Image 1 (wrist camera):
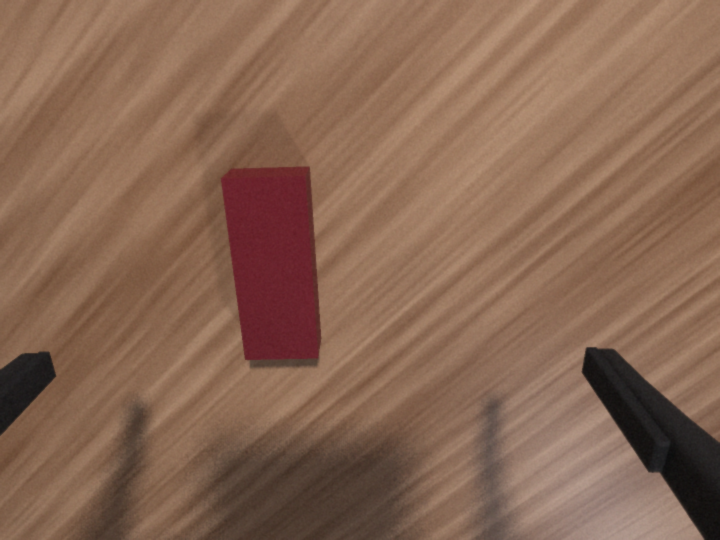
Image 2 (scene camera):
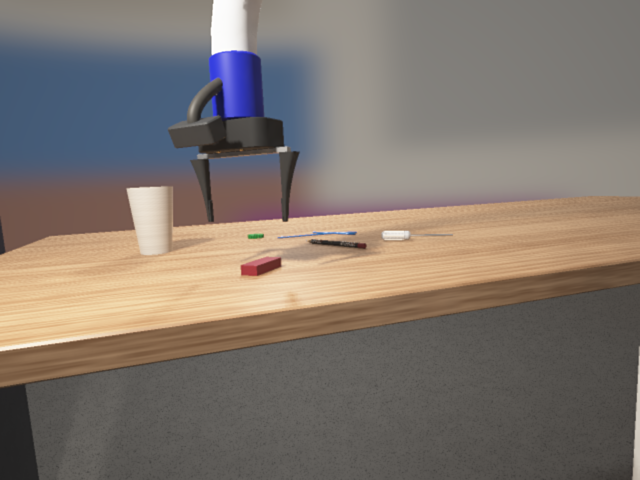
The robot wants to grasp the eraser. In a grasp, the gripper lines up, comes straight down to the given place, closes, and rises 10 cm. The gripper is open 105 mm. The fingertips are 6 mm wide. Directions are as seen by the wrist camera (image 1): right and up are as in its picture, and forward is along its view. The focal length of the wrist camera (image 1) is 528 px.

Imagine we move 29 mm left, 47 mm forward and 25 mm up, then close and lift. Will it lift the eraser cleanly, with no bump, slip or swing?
Yes.

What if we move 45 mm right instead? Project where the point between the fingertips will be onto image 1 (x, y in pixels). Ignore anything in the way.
[543, 361]

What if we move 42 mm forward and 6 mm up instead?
[329, 314]
